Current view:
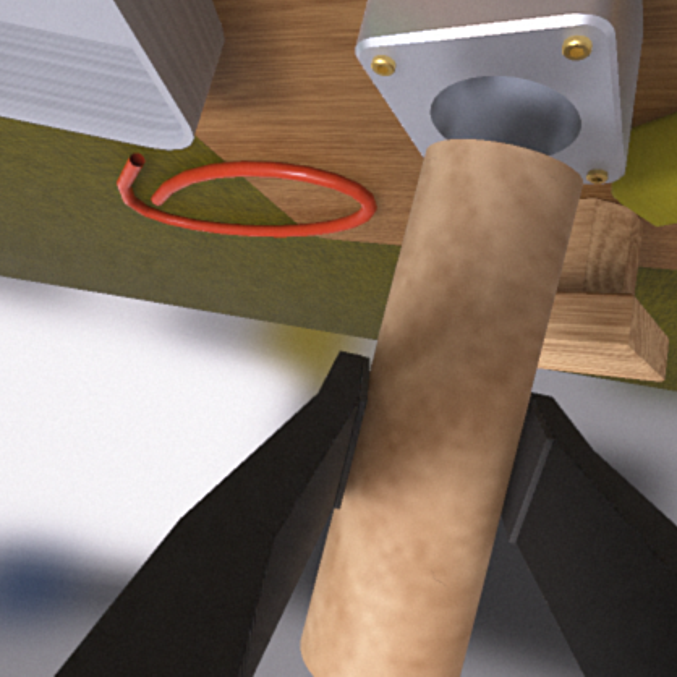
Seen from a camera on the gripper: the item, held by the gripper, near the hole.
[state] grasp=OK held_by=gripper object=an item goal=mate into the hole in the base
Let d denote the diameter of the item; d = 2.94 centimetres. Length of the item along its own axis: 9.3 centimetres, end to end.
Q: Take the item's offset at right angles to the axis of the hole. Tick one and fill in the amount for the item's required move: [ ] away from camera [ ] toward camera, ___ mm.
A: Away from camera, 5.5 mm
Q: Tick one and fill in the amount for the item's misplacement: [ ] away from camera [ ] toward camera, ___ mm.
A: Toward camera, 5.5 mm
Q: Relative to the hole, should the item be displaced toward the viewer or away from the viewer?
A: Away from the viewer
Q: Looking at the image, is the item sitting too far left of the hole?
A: No
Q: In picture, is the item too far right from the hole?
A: Yes
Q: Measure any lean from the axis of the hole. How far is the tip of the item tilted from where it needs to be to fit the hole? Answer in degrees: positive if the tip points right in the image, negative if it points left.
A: +4°
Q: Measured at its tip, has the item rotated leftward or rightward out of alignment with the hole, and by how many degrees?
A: Rightward, 4°
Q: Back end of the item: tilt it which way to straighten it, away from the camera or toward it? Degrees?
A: Toward the camera, 11°
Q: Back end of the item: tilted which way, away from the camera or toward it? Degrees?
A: Away from the camera, 11°
